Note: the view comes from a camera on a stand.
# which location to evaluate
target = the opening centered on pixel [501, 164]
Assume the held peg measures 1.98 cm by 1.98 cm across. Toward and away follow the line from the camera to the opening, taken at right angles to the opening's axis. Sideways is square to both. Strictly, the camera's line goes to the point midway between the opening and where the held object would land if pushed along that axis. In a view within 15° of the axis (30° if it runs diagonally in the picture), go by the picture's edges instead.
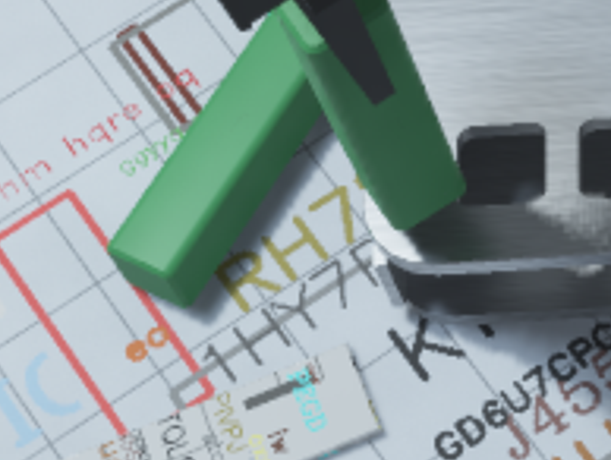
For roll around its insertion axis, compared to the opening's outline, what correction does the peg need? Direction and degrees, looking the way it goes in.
Clockwise 32°
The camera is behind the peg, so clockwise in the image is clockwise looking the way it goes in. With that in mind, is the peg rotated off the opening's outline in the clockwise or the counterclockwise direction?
It's rotated off in the counterclockwise direction.
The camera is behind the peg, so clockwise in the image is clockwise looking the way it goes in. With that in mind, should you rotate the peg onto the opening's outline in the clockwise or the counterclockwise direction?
Rotate it in the clockwise direction.
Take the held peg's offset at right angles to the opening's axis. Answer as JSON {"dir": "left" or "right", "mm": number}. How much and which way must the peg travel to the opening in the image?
{"dir": "right", "mm": 20.5}
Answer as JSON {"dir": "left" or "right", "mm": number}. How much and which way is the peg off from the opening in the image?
{"dir": "left", "mm": 20.5}
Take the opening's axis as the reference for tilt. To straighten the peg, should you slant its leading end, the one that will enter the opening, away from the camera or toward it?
toward
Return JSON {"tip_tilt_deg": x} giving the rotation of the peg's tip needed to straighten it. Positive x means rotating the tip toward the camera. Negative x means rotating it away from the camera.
{"tip_tilt_deg": 2}
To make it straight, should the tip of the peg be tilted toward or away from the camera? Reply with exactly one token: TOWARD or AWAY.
TOWARD
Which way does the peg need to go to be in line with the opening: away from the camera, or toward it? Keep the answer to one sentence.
It needs to go away from the camera.
